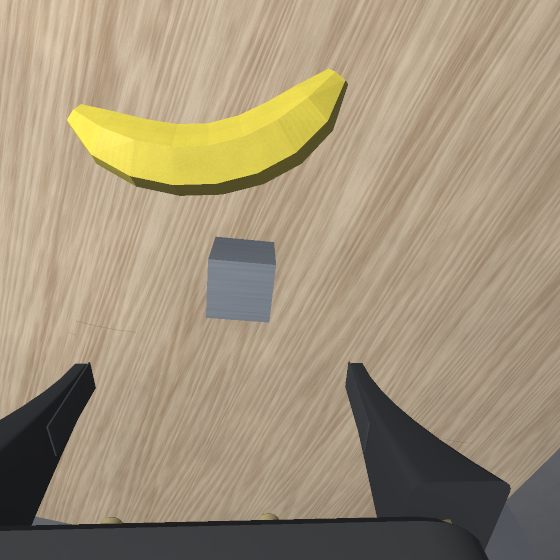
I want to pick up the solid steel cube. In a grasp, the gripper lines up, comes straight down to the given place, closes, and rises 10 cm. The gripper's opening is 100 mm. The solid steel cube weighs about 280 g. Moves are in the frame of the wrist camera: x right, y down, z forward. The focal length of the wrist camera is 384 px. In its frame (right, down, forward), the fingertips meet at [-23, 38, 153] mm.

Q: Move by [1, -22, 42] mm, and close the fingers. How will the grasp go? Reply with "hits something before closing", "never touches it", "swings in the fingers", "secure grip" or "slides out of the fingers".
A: never touches it

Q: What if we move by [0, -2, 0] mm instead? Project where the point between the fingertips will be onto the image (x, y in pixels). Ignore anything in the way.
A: [222, 370]

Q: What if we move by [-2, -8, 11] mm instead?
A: [220, 348]

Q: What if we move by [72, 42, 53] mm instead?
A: [370, 429]

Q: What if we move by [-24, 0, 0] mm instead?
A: [160, 374]
